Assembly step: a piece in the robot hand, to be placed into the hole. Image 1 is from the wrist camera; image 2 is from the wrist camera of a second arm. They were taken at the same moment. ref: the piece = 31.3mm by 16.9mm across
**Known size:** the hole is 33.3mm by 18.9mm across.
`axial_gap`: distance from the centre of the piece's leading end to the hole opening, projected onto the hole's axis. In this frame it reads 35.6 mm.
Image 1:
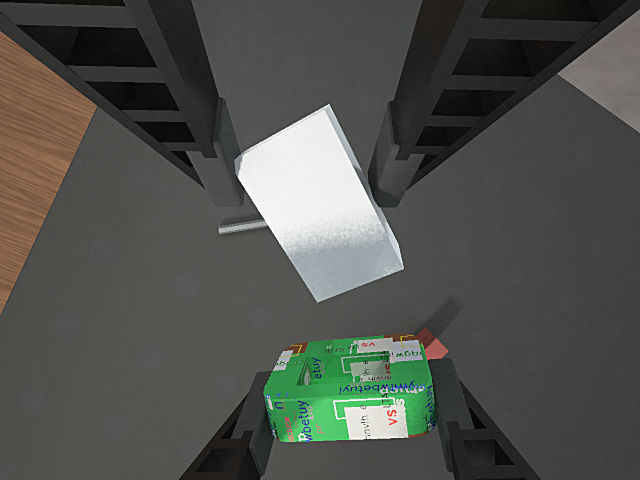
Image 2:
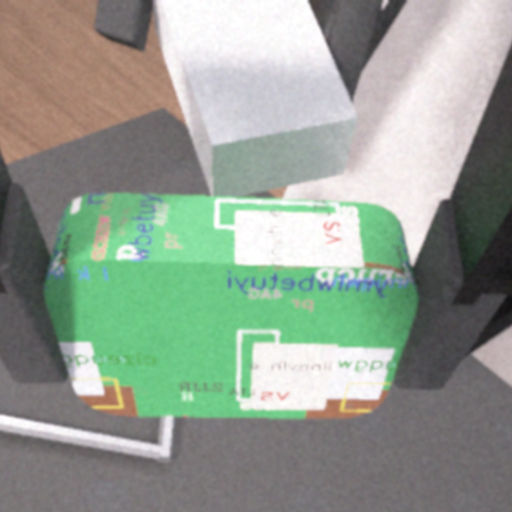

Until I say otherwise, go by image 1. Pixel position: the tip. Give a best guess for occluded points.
(359, 272)

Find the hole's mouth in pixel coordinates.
(344, 367)

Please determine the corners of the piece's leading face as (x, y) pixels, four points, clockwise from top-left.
(322, 276), (398, 244), (404, 268), (317, 302)

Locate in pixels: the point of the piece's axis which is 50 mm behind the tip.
(286, 143)

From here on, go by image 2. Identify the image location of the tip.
(283, 161)

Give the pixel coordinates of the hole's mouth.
(231, 274)

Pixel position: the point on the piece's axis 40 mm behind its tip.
(231, 27)

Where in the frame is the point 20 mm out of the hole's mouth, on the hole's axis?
(232, 204)

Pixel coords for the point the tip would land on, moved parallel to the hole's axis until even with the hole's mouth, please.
(289, 276)

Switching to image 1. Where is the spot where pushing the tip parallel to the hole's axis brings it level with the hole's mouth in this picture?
(373, 365)

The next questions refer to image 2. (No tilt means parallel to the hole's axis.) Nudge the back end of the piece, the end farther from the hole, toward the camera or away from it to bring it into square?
Away from it

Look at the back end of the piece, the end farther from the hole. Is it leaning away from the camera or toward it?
Toward it

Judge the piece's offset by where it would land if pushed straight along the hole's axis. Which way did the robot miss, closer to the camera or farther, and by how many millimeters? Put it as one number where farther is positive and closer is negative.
+0.8 mm

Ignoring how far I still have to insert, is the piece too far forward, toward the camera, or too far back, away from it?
It's too far back.

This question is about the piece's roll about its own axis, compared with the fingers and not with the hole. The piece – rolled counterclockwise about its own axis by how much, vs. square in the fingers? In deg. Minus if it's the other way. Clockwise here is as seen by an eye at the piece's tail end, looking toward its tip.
-9

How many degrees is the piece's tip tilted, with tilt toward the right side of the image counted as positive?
16°

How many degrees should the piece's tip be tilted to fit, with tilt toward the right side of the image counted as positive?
-16°

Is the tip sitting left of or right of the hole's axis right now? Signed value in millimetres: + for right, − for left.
10.6

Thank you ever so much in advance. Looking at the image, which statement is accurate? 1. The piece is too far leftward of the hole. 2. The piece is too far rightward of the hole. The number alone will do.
2

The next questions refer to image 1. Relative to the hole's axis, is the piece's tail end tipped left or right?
Left

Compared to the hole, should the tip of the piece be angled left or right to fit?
Left.

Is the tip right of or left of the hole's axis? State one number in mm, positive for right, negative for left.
10.6

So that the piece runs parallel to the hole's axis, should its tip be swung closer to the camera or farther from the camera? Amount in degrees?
Closer, 12 degrees

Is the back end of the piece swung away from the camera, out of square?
No
